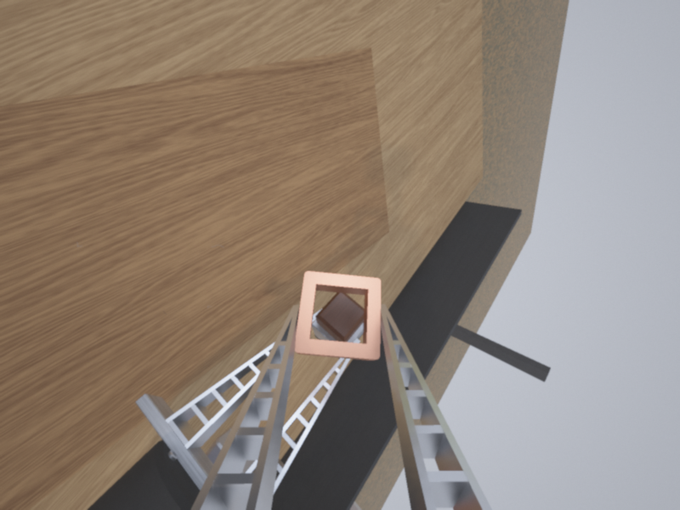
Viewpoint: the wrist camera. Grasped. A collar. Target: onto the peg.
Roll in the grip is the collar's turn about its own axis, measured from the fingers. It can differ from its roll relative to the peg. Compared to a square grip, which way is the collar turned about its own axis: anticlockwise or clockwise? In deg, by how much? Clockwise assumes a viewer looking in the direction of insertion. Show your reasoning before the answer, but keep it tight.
Across its leading end, its midline runs from [300, 313] to [375, 320]
Square in the fingers, that would run from [300, 317] to [375, 317]
So it's rolled about 5° clockwise
=> clockwise, 5 degrees
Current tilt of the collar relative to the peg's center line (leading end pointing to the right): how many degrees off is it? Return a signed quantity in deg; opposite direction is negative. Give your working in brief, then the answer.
Leading end at [338, 317]
10 mm back along its center line: [340, 313]
If it were straight, that would be at [338, 312]
The difference has a component of 1.2 px to the right
At about 2.15 px/mm, that's 1.2 / 2.15 = 0.6 mm
Its tail end leans asin(0.6 / 10) = 3° that way, so its leading end points to the left
=> -3
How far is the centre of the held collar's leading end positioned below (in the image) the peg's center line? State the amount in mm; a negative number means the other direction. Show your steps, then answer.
Leading end at [338, 317], peg at [342, 313]
Gap along the axis ≈ 25.6 mm
Pushed straight on, it lands at [337, 327]
Its miss has a component of 13.9 px toward the bottom of the picture
Scale that way ≈ 1.7 px/mm
Offset = 13.9 / 1.7 = 8.2 mm
=> +8.2
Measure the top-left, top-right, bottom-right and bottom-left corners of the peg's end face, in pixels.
[340, 291], [364, 312], [344, 336], [319, 315]
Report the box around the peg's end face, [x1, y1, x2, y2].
[319, 291, 364, 336]
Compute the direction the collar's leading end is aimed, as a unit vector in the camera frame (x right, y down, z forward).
[-0.08, 0.41, 0.91]
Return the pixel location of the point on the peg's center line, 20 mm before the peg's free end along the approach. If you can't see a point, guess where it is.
[343, 304]
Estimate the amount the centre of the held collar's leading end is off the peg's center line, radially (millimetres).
8.7 mm
